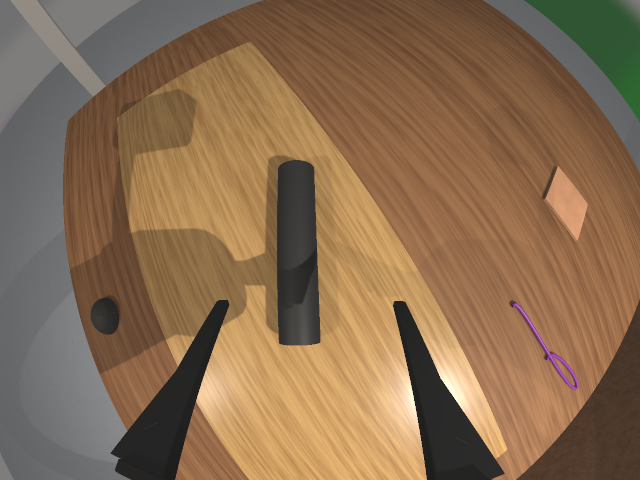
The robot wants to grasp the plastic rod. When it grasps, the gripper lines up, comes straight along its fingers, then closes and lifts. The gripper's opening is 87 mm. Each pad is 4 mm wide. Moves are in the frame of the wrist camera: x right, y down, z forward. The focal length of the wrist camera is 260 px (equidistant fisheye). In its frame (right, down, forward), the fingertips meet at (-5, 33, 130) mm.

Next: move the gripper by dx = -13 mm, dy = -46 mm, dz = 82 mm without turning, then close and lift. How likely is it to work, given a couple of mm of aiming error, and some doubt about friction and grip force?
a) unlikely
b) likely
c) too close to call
b
